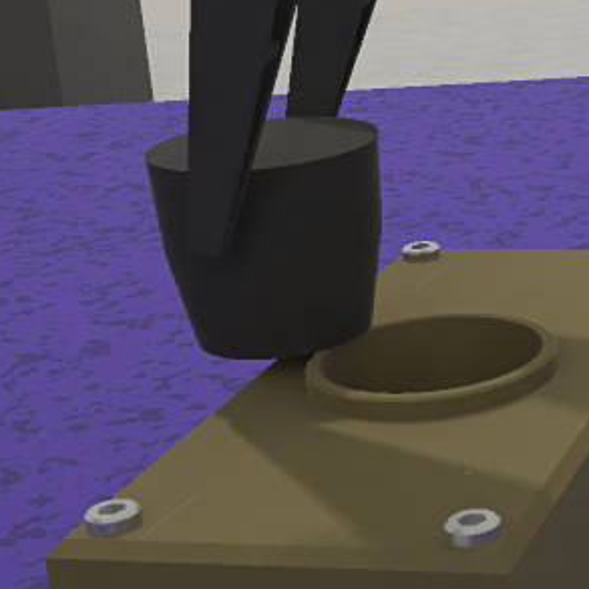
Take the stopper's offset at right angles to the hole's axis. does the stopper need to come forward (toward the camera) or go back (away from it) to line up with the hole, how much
forward, 16.9 mm
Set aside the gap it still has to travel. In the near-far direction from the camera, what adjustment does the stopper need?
Move it nearer the camera.
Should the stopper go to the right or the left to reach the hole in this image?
The right
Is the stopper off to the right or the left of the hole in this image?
The left
